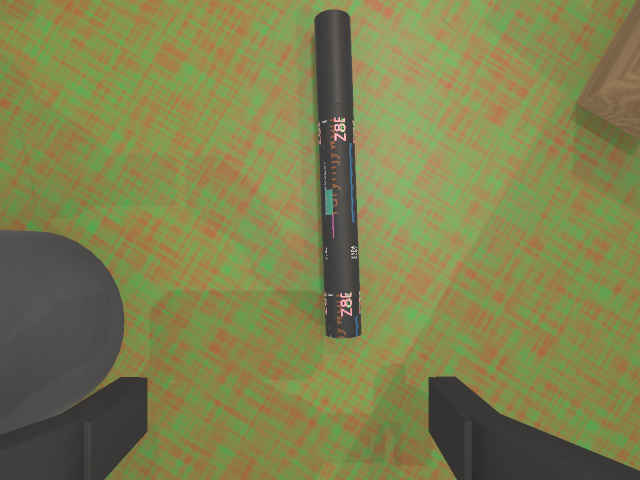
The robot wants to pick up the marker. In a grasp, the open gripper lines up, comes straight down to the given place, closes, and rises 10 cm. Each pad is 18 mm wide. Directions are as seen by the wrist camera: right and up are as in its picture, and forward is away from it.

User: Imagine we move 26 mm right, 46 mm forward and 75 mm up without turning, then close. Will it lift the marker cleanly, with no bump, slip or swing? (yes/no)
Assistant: yes
